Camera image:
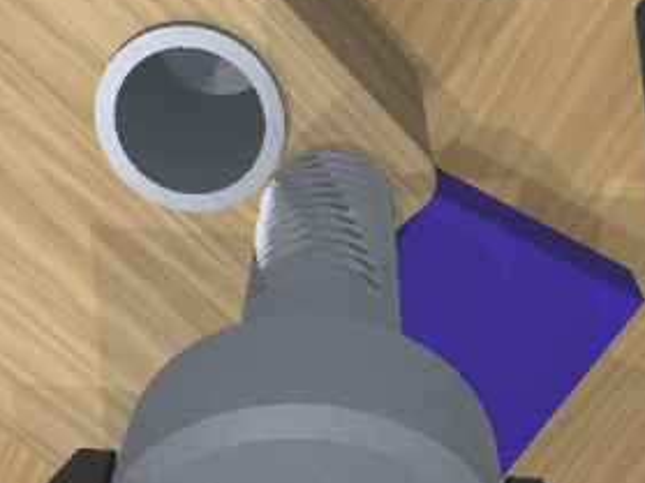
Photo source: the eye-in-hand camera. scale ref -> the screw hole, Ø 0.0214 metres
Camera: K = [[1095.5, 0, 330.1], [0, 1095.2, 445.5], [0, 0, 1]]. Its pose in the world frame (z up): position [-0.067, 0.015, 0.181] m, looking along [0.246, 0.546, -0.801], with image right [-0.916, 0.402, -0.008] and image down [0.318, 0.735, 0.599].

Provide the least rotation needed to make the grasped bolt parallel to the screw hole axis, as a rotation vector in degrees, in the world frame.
[0, -1, 0]
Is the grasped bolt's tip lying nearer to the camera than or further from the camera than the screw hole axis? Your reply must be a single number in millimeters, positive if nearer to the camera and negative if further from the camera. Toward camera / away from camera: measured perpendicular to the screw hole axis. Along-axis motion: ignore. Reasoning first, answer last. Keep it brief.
Tip at [328, 210], screw hole at [189, 123]
Gap along the axis ≈ 2.3 mm
Pushed straight in, it lands at [328, 203]
Its miss has a component of 55.0 px further from the camera
Scale that way ≈ 6.55 px/mm
Offset = 55.0 / 6.55 = 8.4 mm
Answer: -8.4
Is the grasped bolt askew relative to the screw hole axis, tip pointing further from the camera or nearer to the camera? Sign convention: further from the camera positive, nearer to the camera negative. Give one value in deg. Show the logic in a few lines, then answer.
Tip at [328, 210]
50 mm back along its center line: [314, 409]
If it were straight, that would be at [323, 404]
The difference has a component of 6.7 px further from the camera
At about 7.5 px/mm, that's 6.7 / 7.5 = 0.9 mm
Its tail end leans asin(0.9 / 50) = 1° that way, so its tip points nearer to the camera
Answer: -1
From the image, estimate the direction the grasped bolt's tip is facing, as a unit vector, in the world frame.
[-0.02, -0.01, -1.00]
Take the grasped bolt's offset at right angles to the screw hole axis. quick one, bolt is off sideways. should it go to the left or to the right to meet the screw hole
to the left
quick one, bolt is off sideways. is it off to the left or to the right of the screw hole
to the right
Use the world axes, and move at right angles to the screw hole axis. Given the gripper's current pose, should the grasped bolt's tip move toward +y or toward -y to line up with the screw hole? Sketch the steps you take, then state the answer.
Move to the right ≈ -21.4 mm, along [-0.83, 0.56, 0.00]
Move further from the camera ≈ -8.4 mm, along [0.56, 0.83, 0.00]
y: -21.4 × 0.56 + -8.4 × 0.83 = -19.0 mm
Answer: -y
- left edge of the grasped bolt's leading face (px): [267, 199]
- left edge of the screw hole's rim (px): [114, 110]
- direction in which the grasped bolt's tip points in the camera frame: [0.03, -0.61, 0.79]
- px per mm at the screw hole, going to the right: 7.1
